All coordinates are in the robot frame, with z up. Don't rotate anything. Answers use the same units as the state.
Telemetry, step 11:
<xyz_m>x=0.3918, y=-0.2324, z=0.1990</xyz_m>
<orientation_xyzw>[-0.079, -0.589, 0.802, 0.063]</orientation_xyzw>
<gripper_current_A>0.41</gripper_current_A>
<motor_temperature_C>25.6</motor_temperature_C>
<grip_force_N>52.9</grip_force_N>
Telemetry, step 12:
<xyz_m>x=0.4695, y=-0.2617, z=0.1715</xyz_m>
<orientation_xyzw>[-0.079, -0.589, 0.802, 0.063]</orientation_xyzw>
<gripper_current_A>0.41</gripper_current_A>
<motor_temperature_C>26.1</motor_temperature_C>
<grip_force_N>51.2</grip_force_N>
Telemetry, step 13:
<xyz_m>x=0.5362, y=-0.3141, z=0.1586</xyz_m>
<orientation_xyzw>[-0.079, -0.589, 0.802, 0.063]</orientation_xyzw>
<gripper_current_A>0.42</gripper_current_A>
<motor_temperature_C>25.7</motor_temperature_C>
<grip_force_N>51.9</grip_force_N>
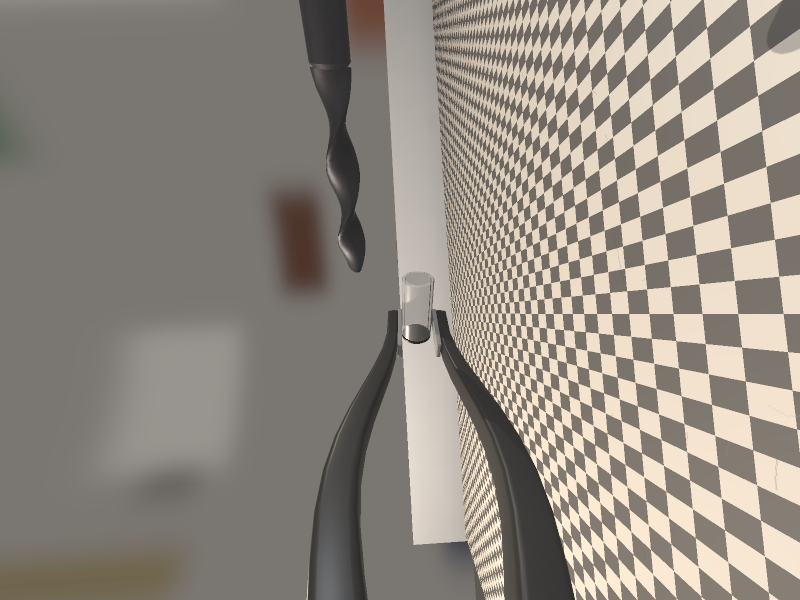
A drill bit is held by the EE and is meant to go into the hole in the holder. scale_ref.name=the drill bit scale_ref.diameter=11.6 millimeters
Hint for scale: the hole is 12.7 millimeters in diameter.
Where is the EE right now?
x=0.5362, y=-0.3141, z=0.1586
